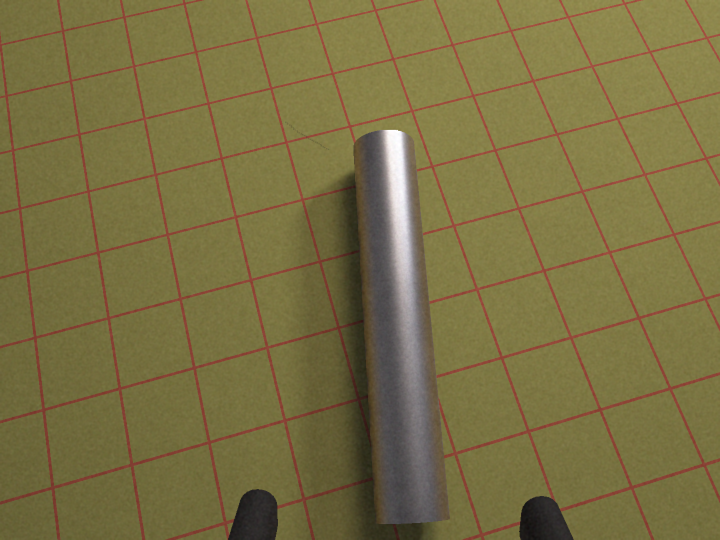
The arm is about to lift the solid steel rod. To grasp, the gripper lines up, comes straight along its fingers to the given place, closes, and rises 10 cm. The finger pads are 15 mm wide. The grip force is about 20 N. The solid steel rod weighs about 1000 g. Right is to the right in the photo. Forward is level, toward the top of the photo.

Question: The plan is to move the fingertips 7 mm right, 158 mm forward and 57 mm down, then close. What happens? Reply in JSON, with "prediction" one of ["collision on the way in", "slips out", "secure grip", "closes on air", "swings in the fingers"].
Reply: {"prediction": "closes on air"}

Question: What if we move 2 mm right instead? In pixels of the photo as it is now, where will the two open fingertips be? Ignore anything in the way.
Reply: (284, 511) and (525, 517)

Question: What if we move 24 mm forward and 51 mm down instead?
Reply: (299, 429) and (477, 433)

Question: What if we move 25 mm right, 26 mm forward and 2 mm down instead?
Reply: (376, 407) and (602, 412)
